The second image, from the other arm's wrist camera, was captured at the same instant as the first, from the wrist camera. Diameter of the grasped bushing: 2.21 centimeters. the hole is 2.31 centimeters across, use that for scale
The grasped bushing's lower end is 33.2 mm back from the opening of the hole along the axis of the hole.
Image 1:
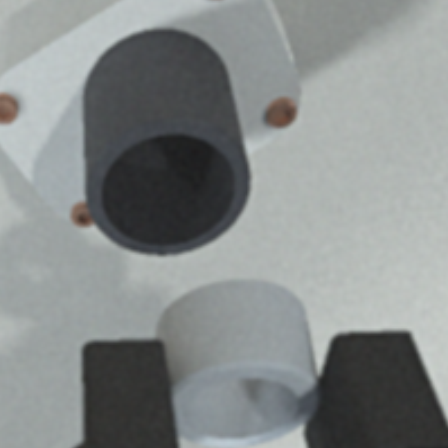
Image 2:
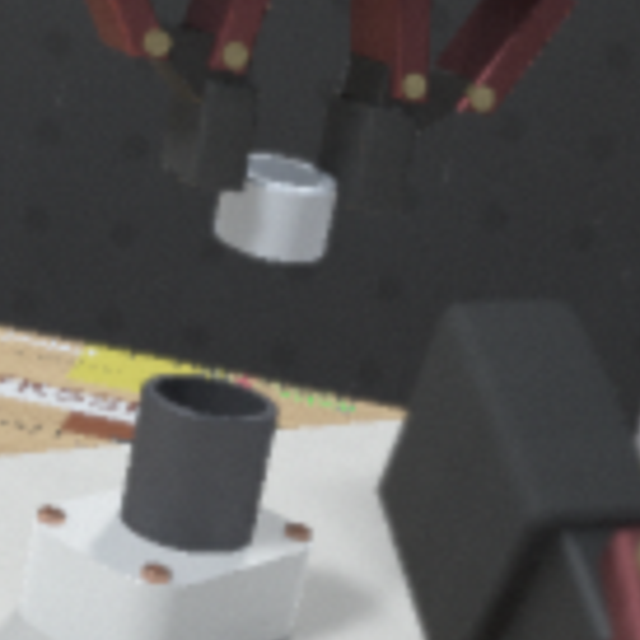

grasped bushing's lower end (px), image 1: (230, 328)
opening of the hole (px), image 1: (168, 193)
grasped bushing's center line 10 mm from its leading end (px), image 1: (237, 385)
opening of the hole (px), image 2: (210, 396)
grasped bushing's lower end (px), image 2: (268, 239)
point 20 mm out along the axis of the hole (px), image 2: (228, 301)
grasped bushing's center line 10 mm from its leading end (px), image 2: (278, 192)
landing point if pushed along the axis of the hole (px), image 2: (239, 397)
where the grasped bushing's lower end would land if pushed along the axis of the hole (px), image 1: (206, 189)
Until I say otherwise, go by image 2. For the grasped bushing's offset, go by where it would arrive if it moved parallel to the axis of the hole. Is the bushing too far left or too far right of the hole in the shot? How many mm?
Right, 5.8 mm
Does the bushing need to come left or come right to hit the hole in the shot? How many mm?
Left, 5.8 mm
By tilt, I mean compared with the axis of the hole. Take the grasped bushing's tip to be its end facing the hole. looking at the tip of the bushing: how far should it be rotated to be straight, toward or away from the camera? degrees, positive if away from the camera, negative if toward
-6°
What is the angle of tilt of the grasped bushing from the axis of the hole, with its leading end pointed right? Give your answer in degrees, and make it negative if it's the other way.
-2
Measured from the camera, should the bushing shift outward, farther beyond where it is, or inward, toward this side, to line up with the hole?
Inward
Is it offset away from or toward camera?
Away
